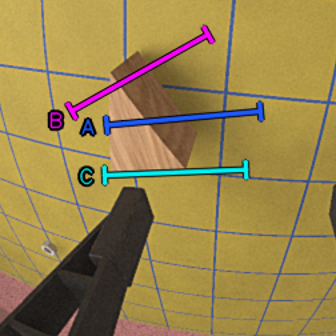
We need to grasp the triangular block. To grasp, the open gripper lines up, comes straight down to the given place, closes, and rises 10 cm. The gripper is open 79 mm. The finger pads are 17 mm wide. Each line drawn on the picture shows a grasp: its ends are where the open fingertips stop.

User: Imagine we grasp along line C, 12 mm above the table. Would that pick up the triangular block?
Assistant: No.
